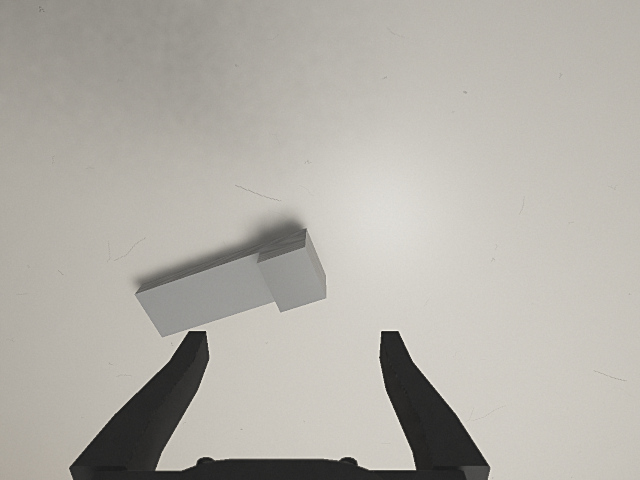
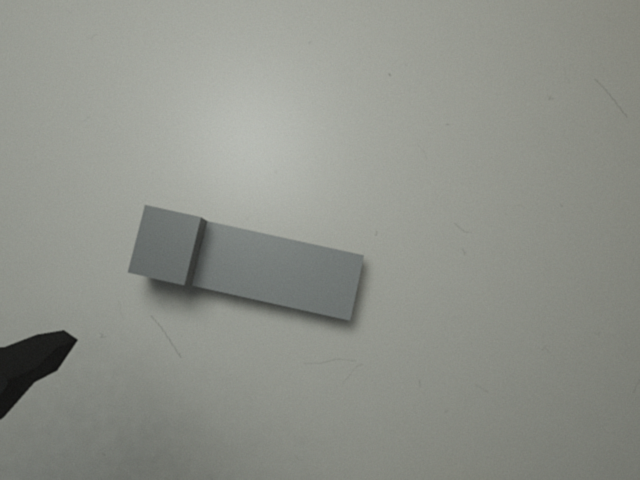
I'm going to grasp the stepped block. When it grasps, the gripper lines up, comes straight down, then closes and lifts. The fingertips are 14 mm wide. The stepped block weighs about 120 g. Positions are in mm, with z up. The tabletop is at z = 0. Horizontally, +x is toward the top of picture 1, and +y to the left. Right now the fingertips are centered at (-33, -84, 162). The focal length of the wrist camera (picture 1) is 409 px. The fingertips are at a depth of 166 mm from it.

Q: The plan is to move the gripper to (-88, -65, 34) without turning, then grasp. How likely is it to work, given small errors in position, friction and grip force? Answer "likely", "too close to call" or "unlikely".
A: too close to call

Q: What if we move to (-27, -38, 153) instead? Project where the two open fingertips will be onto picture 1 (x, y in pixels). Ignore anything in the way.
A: (102, 320) and (268, 320)

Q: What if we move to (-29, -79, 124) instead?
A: (217, 289) and (360, 289)

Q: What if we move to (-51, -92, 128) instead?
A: (245, 331) and (385, 331)

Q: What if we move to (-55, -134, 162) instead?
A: (331, 387) and (494, 387)

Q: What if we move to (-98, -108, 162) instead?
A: (275, 458) and (423, 457)

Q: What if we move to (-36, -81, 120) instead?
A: (223, 297) and (362, 297)

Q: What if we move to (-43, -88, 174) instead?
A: (215, 385) and (394, 385)

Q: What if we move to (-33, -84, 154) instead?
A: (212, 333) and (377, 333)
